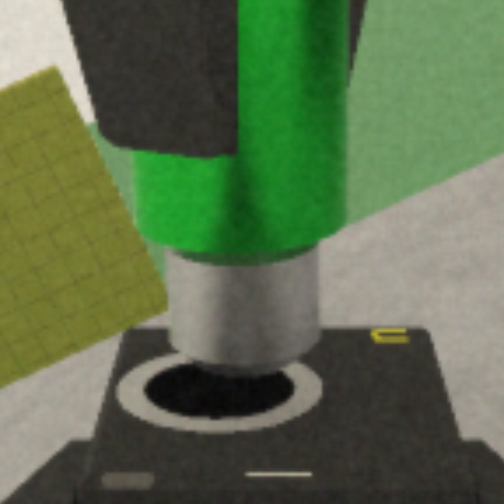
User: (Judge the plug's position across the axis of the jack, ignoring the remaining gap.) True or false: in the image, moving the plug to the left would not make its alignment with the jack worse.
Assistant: True
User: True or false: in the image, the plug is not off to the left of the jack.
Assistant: True
